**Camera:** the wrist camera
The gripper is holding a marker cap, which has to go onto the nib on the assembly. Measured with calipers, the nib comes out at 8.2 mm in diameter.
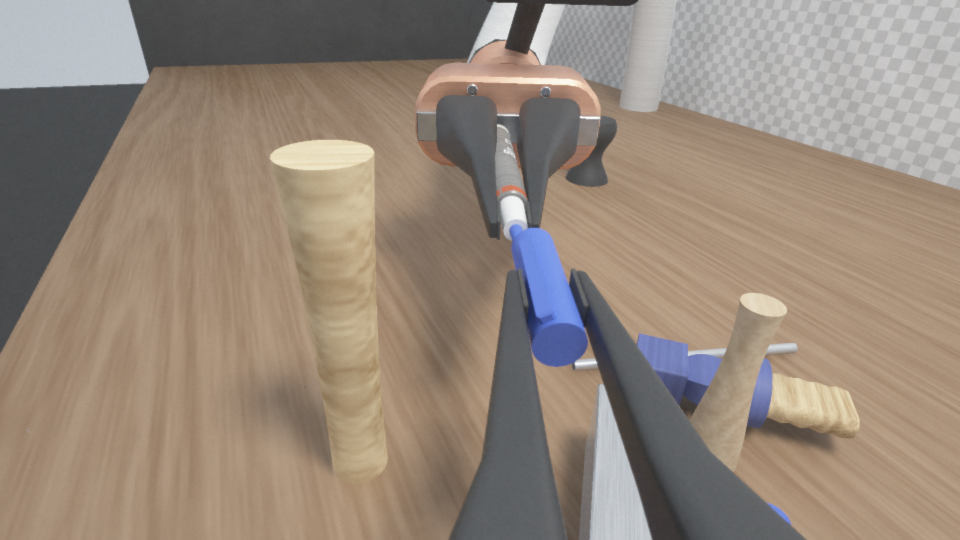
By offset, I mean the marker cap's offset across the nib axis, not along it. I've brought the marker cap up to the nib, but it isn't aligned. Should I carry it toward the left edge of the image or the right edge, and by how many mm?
The left edge, 3.5 mm
